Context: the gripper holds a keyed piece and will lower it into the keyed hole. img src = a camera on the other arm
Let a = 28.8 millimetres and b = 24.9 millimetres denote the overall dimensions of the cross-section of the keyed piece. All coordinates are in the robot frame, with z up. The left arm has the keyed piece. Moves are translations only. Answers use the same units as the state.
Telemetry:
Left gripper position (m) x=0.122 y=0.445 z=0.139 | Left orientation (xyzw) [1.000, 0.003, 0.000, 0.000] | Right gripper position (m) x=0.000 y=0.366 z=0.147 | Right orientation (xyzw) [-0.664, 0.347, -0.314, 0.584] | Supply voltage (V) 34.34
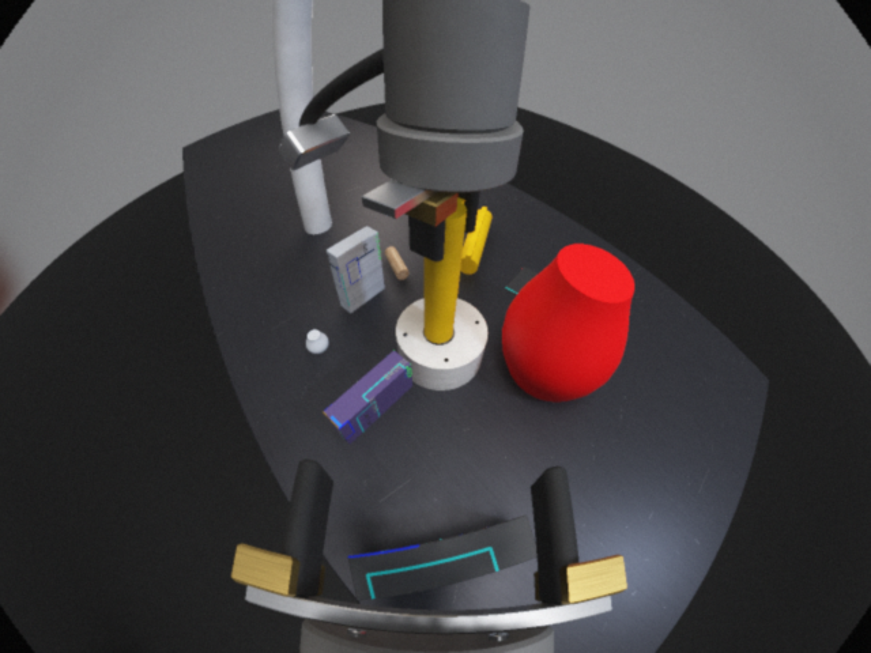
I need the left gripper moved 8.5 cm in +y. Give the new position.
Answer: x=0.122 y=0.530 z=0.139
